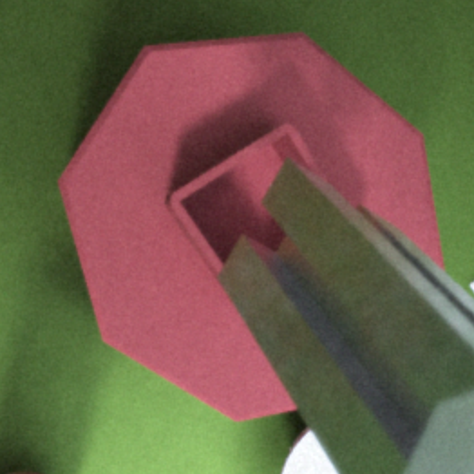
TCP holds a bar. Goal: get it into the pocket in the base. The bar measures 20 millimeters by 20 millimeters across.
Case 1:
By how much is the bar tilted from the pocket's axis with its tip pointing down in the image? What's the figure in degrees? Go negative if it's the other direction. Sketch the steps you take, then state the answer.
Tip at [310, 252]
30 mm back along its center line: [376, 332]
If it were straight, that would be at [357, 258]
The difference has a component of 75.8 px down in the image
At about 8.19 px/mm, that's 75.8 / 8.19 = 9.3 mm
Its back end leans asin(9.3 / 30) = 18° that way, so its tip points up in the image
So: -18

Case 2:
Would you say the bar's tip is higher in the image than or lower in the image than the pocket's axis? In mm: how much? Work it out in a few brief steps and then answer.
Tip at [310, 252], pocket at [272, 225]
Gap along the axis ≈ 29.0 mm
Pushed straight in, it lands at [277, 247]
Its miss has a component of 22.8 px down in the image
Scale that way ≈ 6.04 px/mm
Offset = 22.8 / 6.04 = 3.8 mm
So: lower, 3.8 mm

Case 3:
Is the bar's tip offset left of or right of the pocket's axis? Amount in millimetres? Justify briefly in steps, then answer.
Tip at [310, 252], pocket at [272, 225]
Gap along the axis ≈ 29.0 mm
Pushed straight in, it lands at [277, 247]
Its miss has a component of 3.5 px right
Scale that way ≈ 5.85 px/mm
Offset = 3.5 / 5.85 = 0.6 mm
So: right, 0.6 mm

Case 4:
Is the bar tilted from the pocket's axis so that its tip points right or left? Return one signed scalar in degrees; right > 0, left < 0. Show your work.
Tip at [310, 252]
30 mm back along its center line: [376, 332]
If it were straight, that would be at [357, 258]
The difference has a component of 18.4 px right
At about 7.81 px/mm, that's 18.4 / 7.81 = 2.4 mm
Its back end leans asin(2.4 / 30) = 5° that way, so its tip points left
So: -5

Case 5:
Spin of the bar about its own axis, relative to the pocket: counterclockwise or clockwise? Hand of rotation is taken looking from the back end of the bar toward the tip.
counterclockwise

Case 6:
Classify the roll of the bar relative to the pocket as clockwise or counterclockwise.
counterclockwise

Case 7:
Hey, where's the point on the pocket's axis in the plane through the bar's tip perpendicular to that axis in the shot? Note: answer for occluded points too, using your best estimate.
[304, 225]
